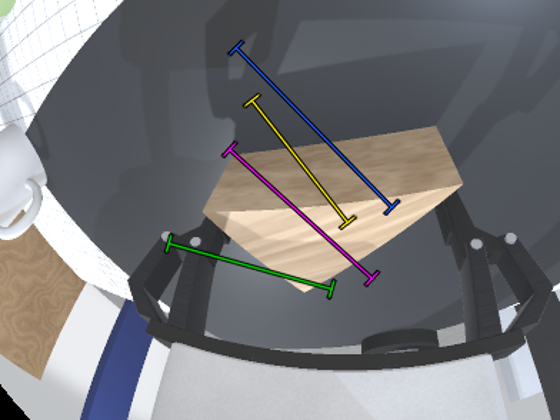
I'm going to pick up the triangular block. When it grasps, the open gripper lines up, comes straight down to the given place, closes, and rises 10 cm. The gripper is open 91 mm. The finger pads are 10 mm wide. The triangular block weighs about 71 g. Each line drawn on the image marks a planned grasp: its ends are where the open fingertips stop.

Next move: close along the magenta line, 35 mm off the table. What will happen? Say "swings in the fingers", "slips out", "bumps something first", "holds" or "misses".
holds
